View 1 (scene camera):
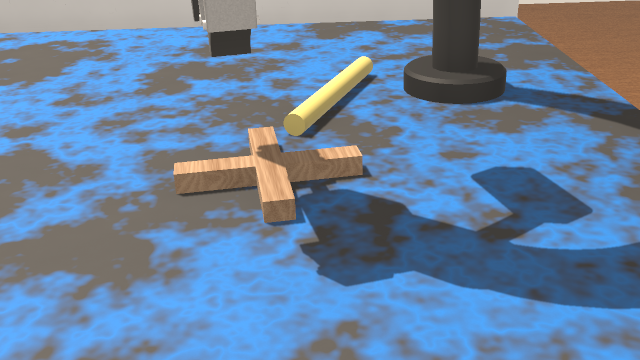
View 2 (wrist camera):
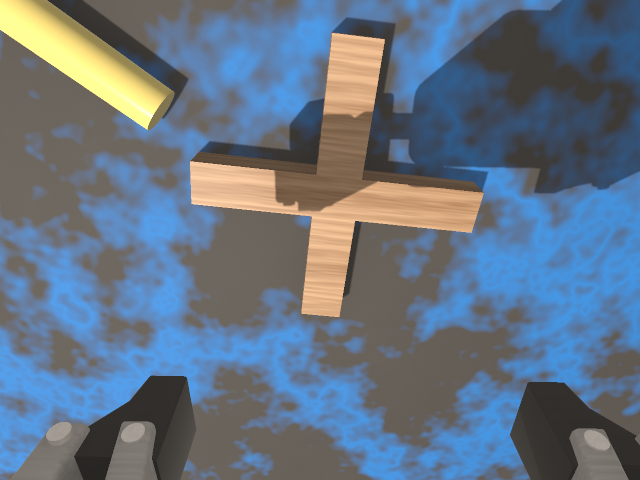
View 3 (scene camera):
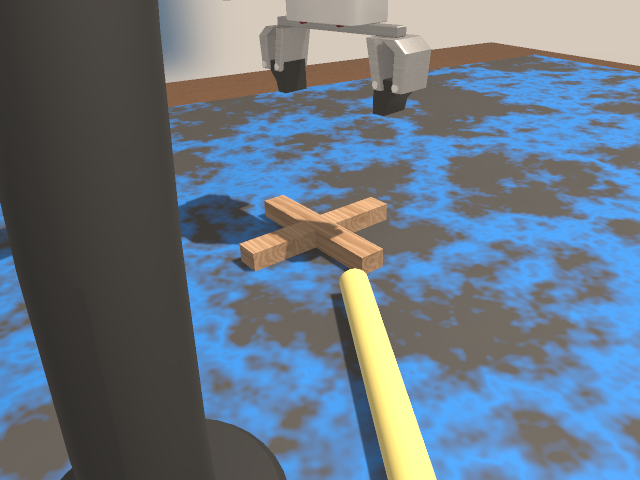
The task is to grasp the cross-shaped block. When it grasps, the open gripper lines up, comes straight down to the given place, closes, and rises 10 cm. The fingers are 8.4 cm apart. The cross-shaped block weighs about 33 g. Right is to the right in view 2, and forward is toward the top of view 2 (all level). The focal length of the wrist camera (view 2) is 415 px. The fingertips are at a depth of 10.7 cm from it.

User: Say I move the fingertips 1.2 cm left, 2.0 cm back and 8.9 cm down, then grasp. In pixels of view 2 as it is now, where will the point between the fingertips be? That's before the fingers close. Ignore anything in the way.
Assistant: [315, 282]

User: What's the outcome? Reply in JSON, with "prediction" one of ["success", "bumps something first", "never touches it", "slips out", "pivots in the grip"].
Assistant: {"prediction": "success"}

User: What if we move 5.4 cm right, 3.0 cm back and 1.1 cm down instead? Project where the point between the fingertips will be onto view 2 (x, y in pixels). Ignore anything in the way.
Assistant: [520, 446]

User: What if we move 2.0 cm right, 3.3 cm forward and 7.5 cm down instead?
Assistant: [396, 185]

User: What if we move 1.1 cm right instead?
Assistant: [396, 407]
